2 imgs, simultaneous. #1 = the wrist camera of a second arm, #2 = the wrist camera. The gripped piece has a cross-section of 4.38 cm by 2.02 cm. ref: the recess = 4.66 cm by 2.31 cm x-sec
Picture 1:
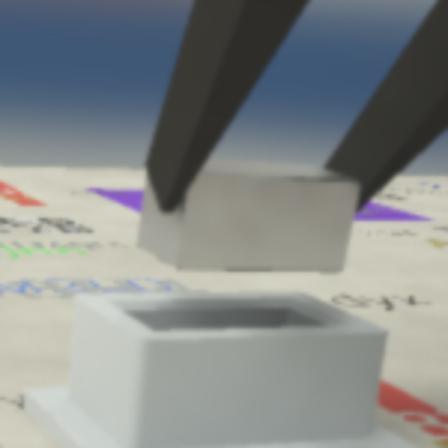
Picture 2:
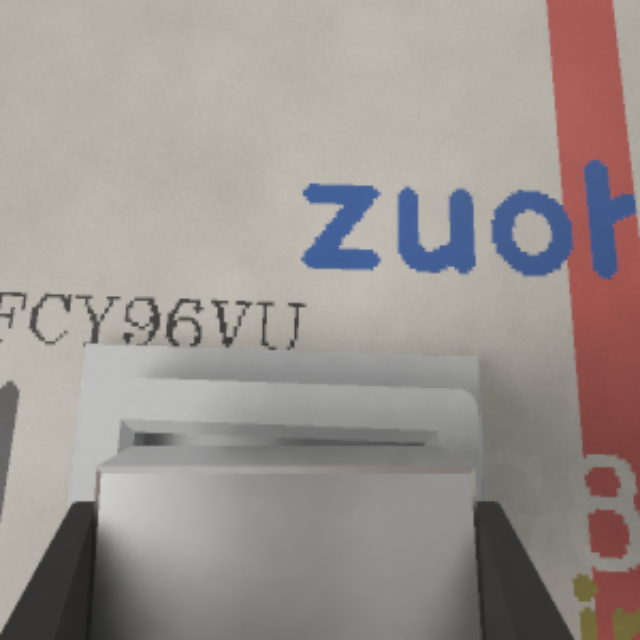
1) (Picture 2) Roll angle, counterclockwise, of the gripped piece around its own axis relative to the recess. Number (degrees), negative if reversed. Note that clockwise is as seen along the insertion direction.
2

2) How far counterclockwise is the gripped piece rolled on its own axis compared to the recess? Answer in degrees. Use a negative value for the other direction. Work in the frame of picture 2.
2

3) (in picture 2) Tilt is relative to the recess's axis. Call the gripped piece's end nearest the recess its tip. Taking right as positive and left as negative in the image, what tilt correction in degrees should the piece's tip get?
2°

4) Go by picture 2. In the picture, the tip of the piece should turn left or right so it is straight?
right

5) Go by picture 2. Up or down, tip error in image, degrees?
Up 2°

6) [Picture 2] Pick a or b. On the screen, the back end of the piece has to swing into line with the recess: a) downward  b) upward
b

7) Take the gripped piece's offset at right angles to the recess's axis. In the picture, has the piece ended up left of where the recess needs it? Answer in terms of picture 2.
No

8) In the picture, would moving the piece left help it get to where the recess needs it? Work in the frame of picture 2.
Yes

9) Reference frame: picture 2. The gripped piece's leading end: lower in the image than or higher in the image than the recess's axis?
Higher

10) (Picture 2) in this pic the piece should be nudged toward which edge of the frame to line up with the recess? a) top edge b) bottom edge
b

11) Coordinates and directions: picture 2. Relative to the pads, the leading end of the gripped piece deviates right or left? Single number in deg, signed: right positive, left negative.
0

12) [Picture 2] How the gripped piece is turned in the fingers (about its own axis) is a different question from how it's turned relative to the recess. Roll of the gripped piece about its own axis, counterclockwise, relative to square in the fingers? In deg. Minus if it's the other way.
0

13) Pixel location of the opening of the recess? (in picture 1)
[228, 313]

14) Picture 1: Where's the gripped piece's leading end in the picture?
[239, 260]

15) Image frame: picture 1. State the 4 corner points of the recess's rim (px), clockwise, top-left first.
[117, 302], [289, 299], [341, 323], [158, 328]

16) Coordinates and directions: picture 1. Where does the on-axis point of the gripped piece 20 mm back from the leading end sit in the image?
[253, 175]

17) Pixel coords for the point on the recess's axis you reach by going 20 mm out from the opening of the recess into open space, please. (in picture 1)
[238, 228]

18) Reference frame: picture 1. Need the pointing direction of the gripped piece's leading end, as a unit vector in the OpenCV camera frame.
[-0.11, 0.94, 0.31]

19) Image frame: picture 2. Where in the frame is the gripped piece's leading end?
[285, 524]

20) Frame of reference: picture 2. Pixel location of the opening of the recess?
[275, 519]

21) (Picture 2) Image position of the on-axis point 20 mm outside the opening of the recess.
[268, 544]

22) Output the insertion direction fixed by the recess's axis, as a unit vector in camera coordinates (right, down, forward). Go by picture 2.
[0.03, 0.33, 0.94]

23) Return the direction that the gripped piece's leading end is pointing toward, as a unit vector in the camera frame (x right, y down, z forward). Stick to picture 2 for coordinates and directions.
[0.00, 0.29, 0.96]

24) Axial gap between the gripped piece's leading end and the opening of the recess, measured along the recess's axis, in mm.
12.1 mm

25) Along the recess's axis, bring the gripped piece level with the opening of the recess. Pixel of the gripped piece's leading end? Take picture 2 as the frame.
[288, 511]

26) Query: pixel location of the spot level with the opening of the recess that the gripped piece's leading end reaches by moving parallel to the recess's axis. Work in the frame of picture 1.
[233, 311]
